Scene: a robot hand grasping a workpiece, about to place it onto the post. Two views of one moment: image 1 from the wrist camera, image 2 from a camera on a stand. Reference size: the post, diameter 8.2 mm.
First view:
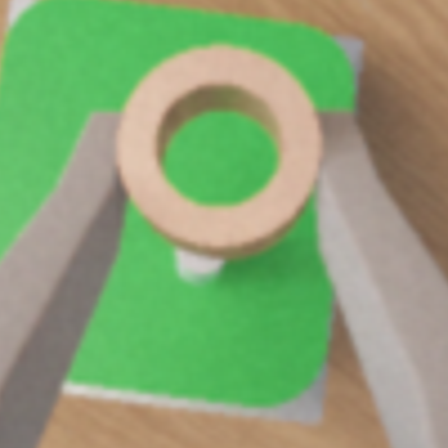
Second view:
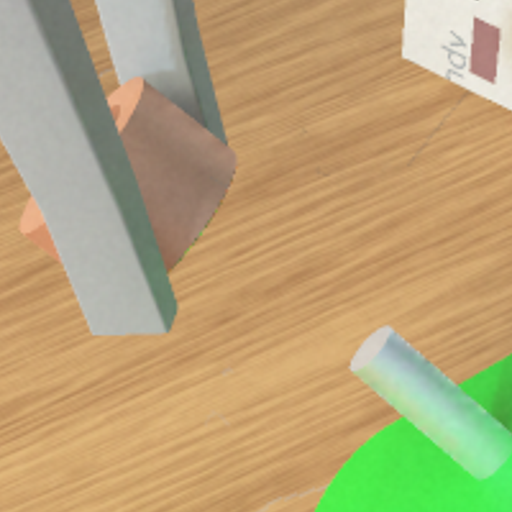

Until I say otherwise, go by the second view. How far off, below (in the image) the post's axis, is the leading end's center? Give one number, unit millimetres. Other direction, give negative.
5.0
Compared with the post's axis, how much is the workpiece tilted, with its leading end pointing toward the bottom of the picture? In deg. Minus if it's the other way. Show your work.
Leading end at (175, 228)
10 mm back along its center line: (119, 185)
If it were straight, that would be at (121, 182)
The difference has a component of 3.6 px toward the bottom of the picture
At about 7.27 px/mm, that's 3.6 / 7.27 = 0.5 mm
Its back end leans asin(0.5 / 10) = 3° that way, so its leading end points toward the top of the picture
Final answer: -3
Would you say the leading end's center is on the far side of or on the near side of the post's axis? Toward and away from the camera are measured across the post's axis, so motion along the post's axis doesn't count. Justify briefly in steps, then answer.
Leading end at (175, 228), post at (370, 348)
Gap along the axis ≈ 30.5 mm
Pushed straight on, it lands at (335, 365)
Its miss has a component of 15.1 px to the far side
Scale that way ≈ 2.11 px/mm
Offset = 15.1 / 2.11 = 7.2 mm
Final answer: Far side
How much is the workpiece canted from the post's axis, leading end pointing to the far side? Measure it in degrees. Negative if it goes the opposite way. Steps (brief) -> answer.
If it were straight, the workpiece would be seen about 78° from end-on
It's seen about 76° from end-on
Its back end leans 78 - 76 = 2° to the near side, so its leading end points to the far side
Final answer: 2
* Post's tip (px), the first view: (201, 248)
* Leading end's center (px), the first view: (222, 168)
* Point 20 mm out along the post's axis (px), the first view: (204, 234)
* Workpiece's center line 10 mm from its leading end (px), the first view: (220, 155)
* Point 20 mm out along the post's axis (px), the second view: (264, 256)
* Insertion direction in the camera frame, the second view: [0.73, 0.63, 0.25]
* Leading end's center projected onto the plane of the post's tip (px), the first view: (215, 199)
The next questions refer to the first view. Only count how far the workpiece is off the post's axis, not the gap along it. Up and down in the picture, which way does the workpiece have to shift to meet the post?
Down
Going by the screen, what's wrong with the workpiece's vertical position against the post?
It's high
